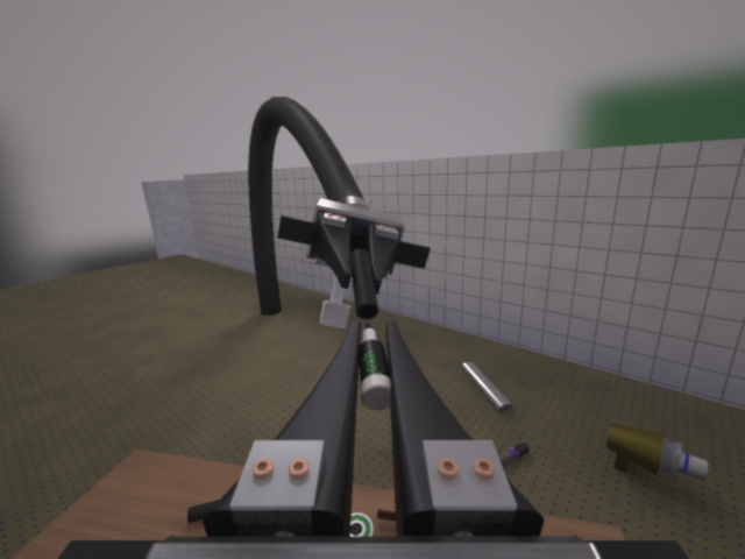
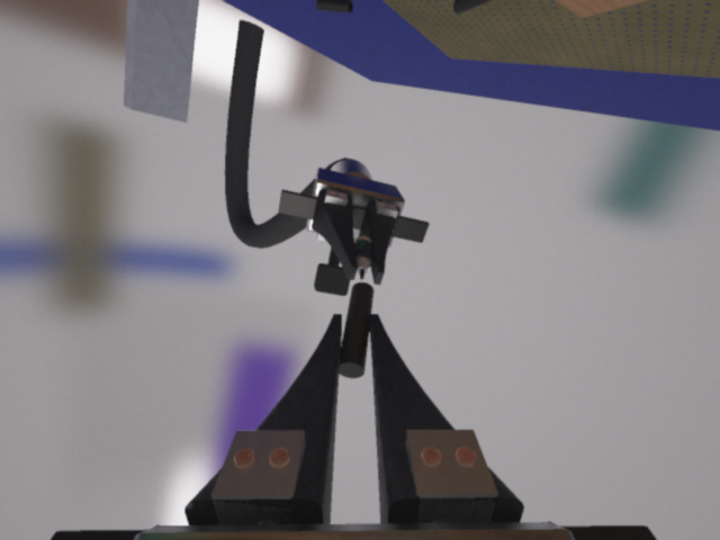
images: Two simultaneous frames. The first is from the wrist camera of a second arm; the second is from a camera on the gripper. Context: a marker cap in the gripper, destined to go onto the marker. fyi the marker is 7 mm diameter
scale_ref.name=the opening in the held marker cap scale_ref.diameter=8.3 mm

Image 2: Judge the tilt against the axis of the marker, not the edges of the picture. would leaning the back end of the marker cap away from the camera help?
no

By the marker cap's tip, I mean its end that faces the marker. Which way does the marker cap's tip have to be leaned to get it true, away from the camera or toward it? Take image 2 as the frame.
Away

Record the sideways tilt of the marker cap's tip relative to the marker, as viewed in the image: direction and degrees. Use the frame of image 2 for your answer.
Right, 5°

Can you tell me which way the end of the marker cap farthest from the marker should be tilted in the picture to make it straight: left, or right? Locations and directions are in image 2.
Right

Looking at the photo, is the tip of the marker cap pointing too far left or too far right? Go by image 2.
It's pointing too far right.

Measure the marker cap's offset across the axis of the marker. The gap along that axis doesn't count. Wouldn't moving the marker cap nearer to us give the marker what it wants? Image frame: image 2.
Yes

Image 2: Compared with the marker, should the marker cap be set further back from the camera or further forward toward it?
Further forward
